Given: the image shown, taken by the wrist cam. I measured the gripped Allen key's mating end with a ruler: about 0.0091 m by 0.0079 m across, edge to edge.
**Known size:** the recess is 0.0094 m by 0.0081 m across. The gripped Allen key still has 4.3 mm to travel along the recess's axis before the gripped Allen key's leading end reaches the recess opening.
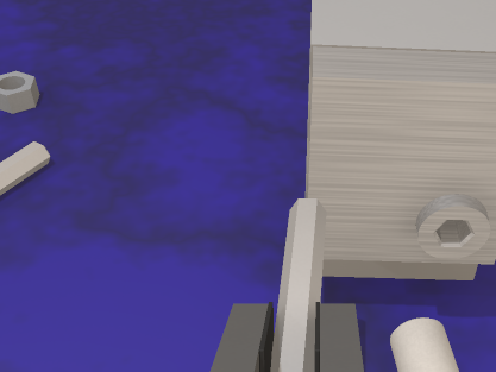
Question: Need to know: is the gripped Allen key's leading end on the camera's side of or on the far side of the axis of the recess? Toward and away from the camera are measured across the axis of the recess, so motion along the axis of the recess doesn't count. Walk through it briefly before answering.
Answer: Leading end at (308, 209), recess at (453, 233)
Gap along the axis ≈ 4.3 mm
Pushed straight in, it lands at (308, 198)
Its miss has a component of 49.9 px towards the camera
Scale that way ≈ 2.93 px/mm
Offset = 49.9 / 2.93 = 17.0 mm
Answer: Camera's side

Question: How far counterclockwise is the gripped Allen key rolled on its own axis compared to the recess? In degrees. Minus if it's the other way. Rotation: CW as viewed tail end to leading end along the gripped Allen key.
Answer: 2

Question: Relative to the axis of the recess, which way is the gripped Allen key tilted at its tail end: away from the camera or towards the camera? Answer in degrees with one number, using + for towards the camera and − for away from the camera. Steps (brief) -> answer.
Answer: Leading end at (308, 209)
30 mm back along its center line: (299, 298)
If it were straight, that would be at (306, 299)
The difference has a component of 1.5 px towards the camera
At about 3.15 px/mm, that's 1.5 / 3.15 = 0.5 mm
Its tail end leans asin(0.5 / 30) = 1° that way, so its leading end points away from the camera
Answer: 1

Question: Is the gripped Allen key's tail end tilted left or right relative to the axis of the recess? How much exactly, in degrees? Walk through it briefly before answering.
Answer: Leading end at (308, 209)
30 mm back along its center line: (299, 298)
If it were straight, that would be at (306, 299)
The difference has a component of 6.6 px left
At about 4.57 px/mm, that's 6.6 / 4.57 = 1.4 mm
Its tail end leans asin(1.4 / 30) = 3° that way, so its leading end points right
Answer: 3 degrees left

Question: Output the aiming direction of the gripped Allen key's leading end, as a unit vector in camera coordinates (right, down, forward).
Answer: [0.05, -0.72, 0.69]

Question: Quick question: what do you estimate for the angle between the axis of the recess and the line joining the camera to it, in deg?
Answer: 44

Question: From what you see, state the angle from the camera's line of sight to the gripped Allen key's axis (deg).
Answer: 40
